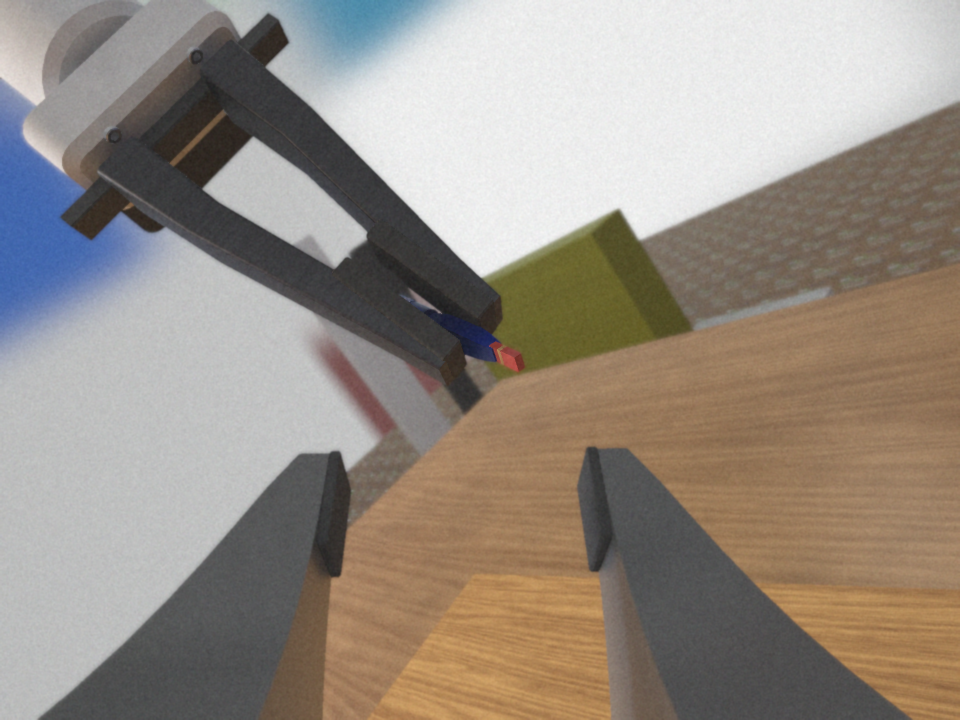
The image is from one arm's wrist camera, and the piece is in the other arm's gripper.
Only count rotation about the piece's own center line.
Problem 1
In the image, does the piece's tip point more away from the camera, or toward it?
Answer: Toward

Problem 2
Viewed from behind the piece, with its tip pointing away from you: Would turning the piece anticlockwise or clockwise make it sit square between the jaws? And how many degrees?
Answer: Clockwise, 21°
